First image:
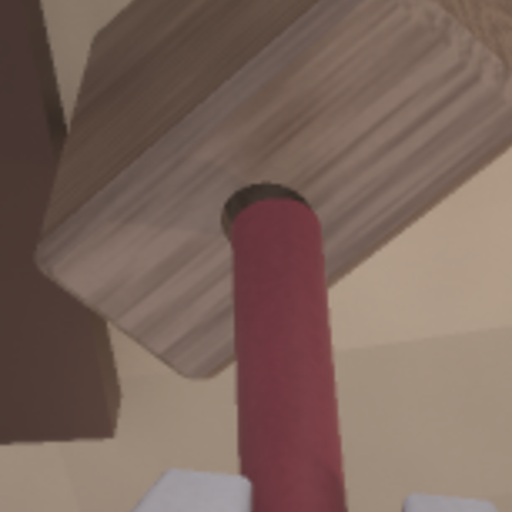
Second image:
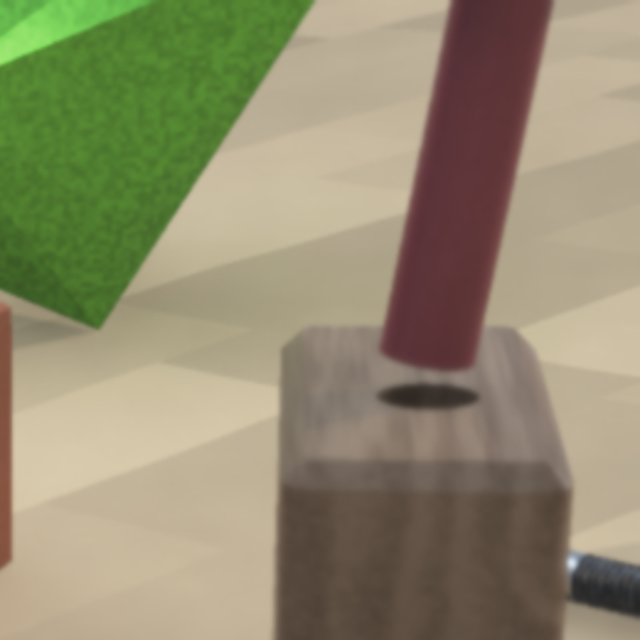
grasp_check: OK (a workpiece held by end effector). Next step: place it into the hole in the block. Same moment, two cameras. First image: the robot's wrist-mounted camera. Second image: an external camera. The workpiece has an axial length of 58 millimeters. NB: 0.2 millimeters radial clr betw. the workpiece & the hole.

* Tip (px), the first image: [276, 231]
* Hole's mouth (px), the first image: [267, 221]
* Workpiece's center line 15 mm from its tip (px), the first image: [285, 375]
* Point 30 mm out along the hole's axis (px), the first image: [246, 491]
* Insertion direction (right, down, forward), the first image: [0.04, -0.50, 0.87]
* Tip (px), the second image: [426, 356]
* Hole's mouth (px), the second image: [427, 396]
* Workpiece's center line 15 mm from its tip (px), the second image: [467, 163]
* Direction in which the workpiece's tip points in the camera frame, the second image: [-0.09, 0.90, 0.42]
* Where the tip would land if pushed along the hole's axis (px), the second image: [424, 391]
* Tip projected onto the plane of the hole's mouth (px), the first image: [277, 210]
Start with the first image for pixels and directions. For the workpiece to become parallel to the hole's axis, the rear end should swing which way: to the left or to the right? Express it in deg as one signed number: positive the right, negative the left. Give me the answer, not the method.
-5
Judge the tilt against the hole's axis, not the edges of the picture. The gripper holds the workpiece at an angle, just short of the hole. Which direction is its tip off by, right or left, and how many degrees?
Left, 5 degrees
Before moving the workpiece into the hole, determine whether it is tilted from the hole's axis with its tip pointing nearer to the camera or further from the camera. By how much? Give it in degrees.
7° nearer
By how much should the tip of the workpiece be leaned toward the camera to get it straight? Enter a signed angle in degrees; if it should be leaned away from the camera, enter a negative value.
-7°
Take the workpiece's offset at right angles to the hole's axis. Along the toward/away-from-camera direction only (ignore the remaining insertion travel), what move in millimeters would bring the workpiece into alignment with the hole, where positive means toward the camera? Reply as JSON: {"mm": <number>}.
{"mm": -1.2}
